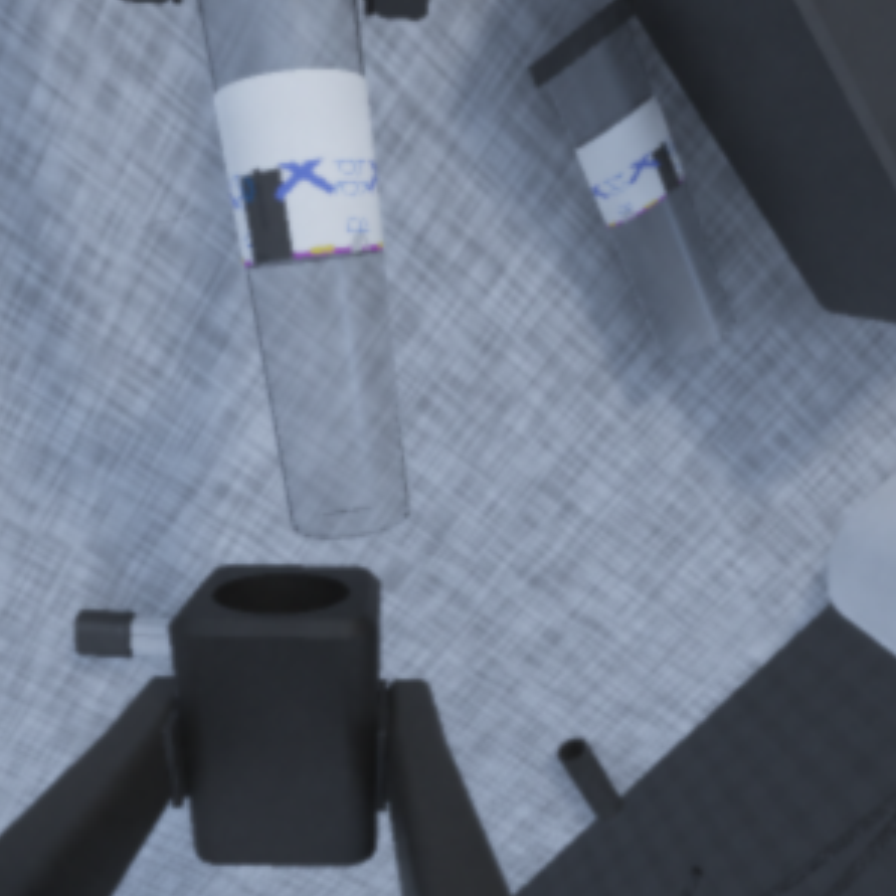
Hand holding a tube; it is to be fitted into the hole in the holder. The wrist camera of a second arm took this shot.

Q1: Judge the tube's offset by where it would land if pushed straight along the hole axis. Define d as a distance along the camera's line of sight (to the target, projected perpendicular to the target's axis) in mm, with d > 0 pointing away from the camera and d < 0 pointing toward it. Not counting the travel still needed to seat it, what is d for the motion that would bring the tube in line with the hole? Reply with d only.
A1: -15.8
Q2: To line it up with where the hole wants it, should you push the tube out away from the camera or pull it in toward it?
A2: Pull in
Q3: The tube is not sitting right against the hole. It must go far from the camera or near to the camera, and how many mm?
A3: Near to the camera, by 15.8 mm.
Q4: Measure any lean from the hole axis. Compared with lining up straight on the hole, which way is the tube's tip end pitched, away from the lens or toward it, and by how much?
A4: Away from the lens, 3°
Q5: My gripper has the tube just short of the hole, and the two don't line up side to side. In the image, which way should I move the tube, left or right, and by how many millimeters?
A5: Left, 12.5 mm
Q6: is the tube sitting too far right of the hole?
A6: yes
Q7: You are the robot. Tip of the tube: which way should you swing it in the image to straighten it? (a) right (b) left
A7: b
